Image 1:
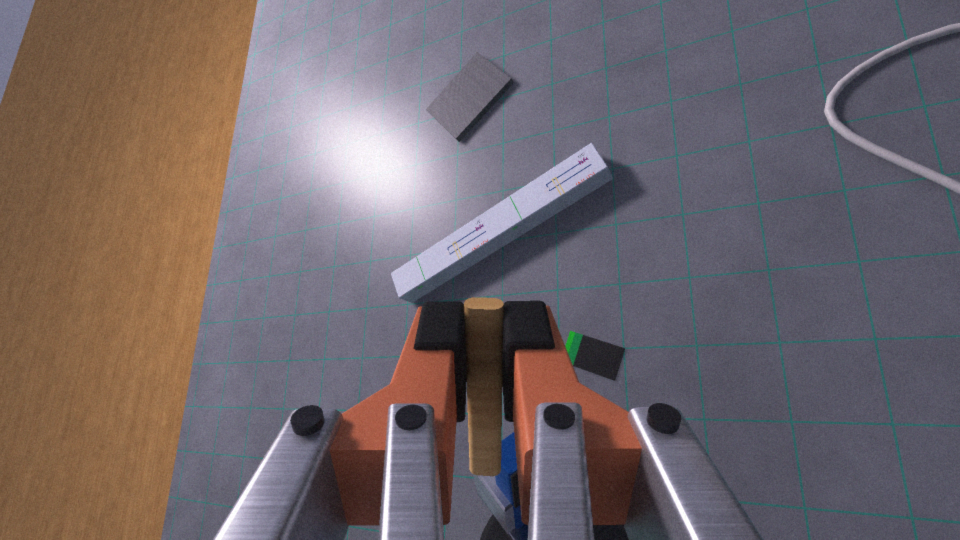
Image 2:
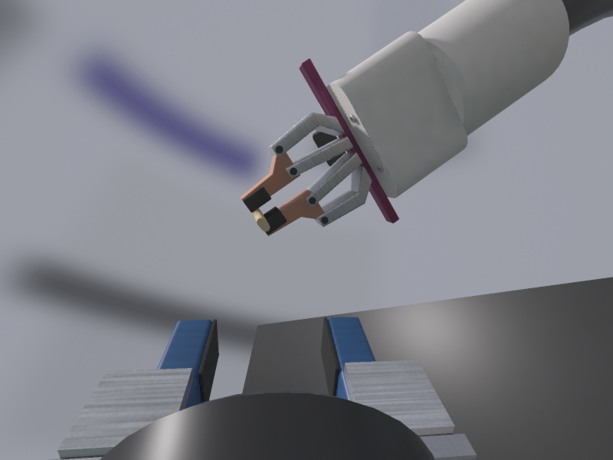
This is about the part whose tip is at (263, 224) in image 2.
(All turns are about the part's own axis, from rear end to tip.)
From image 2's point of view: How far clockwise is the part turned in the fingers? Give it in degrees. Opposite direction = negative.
-4.8
